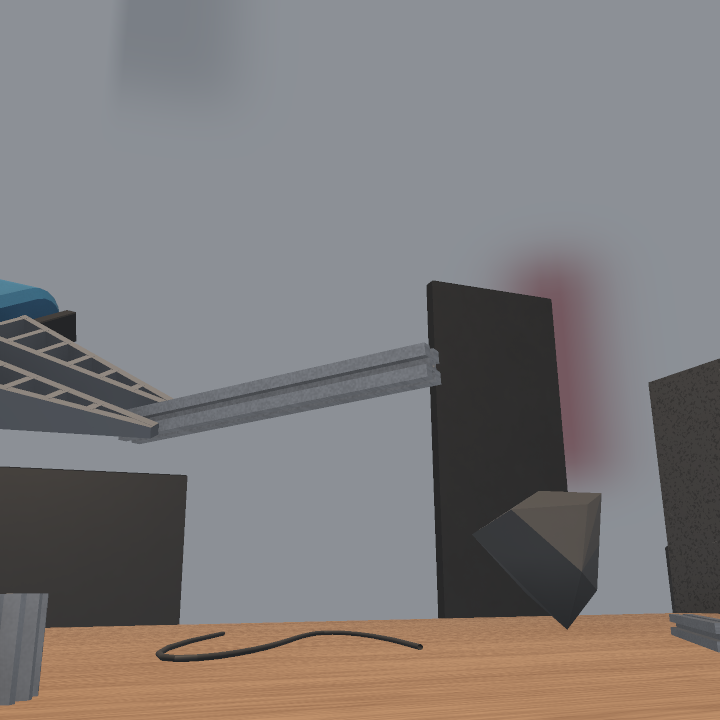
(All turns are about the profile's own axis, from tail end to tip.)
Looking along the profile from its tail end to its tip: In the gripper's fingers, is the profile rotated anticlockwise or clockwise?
Anticlockwise
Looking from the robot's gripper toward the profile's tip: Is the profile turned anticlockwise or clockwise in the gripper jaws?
Anticlockwise
